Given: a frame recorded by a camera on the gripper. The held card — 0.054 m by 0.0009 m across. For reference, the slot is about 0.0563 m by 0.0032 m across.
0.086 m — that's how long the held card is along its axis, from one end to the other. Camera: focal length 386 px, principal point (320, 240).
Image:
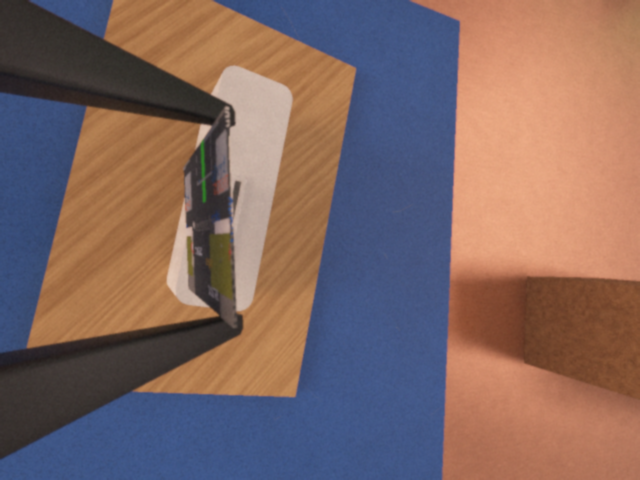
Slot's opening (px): (227, 236)
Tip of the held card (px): (186, 228)
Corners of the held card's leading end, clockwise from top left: (183, 170), (185, 170), (190, 285), (188, 285)
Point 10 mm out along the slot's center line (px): (231, 235)
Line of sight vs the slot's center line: 12 degrees
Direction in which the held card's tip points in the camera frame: [-0.44, 0.00, 0.90]
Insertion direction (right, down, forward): [-0.44, 0.00, 0.90]
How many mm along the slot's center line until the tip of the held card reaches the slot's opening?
Hard to tell when looking along the axis: about 1 to 22 mm. A look from the side would help.
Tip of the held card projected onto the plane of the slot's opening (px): (183, 228)
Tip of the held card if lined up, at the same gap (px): (232, 235)
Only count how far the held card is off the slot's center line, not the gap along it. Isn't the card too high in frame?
Yes
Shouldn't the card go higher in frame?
No
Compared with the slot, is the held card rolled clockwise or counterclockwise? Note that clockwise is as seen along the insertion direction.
Counterclockwise
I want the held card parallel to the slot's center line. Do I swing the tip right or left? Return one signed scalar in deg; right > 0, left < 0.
0
